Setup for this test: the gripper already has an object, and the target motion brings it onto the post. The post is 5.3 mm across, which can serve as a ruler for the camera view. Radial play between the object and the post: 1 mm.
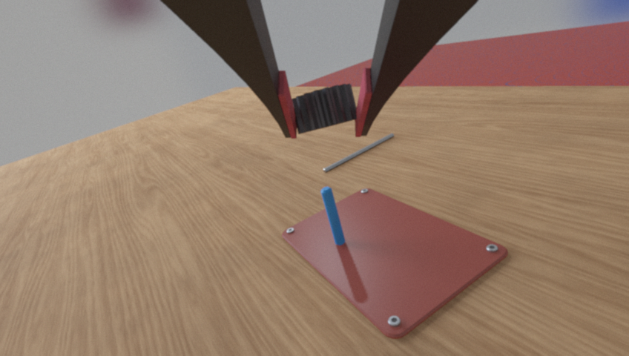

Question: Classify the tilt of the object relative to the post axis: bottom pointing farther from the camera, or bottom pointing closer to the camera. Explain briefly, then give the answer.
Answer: Bottom at (328, 126)
10 mm back along its center line: (323, 104)
If it were straight, that would be at (323, 104)
The difference has a component of 1.4 px farther from the camera
At about 0.5 px/mm, that's 1.4 / 0.5 = 2.8 mm
Its tail end leans asin(2.8 / 10) = 16° that way, so its bottom points closer to the camera
=> closer
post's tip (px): (325, 188)
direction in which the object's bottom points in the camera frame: [0.25, 0.96, 0.12]
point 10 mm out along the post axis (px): (320, 169)
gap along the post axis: 27.7 mm
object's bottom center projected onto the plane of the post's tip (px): (342, 181)
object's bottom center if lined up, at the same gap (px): (310, 133)
